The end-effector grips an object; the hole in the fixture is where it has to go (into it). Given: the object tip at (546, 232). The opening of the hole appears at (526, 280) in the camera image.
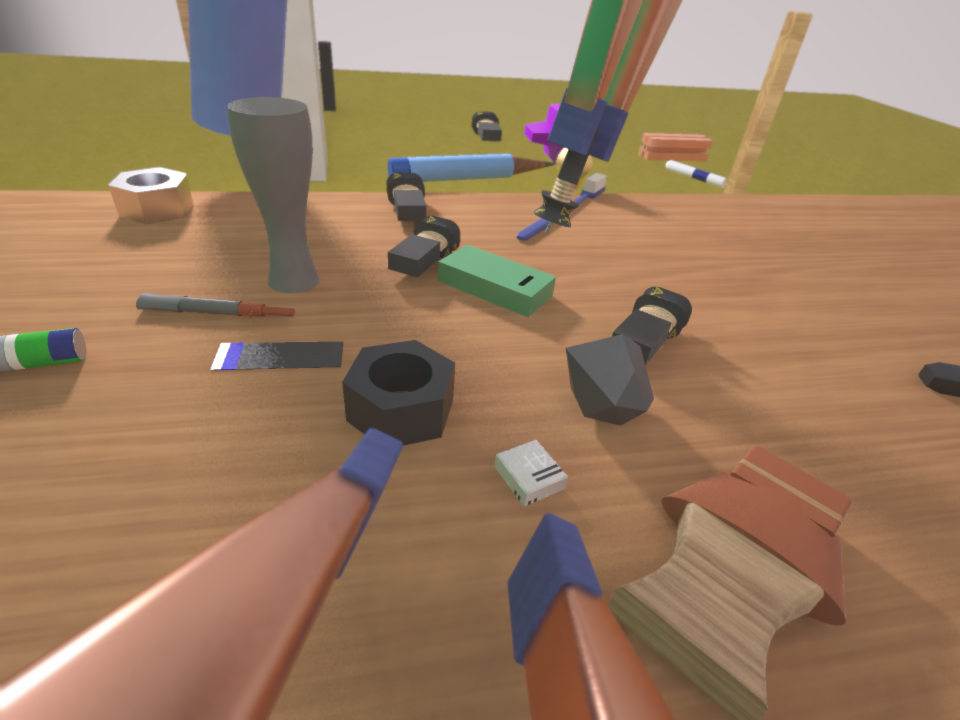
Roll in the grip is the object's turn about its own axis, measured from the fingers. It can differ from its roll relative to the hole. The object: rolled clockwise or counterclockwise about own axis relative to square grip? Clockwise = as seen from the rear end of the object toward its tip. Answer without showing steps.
counterclockwise
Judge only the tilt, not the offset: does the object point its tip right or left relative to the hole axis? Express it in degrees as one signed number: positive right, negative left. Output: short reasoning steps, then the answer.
Tip at (546, 232)
30 mm back along its center line: (568, 177)
If it were straight, that would be at (556, 177)
The difference has a component of 12.6 px right
At about 1.98 px/mm, that's 12.6 / 1.98 = 6.4 mm
Its rear end leans asin(6.4 / 30) = 12° that way, so its tip points left
Final answer: -12
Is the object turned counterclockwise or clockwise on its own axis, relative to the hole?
counterclockwise
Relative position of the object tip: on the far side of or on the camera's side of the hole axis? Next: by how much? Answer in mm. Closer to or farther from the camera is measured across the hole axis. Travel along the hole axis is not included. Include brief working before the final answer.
Tip at (546, 232), hole at (526, 280)
Gap along the axis ≈ 21.3 mm
Pushed straight in, it lands at (541, 268)
Its miss has a component of 14.2 px away from the camera
Scale that way ≈ 0.86 px/mm
Offset = 14.2 / 0.86 = 16.5 mm
Final answer: 16.5 mm to the far side
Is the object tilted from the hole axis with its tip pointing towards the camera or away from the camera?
towards
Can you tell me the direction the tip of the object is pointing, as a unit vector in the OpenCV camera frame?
[-0.31, 0.85, 0.42]
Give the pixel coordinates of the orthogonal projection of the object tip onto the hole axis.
(531, 244)
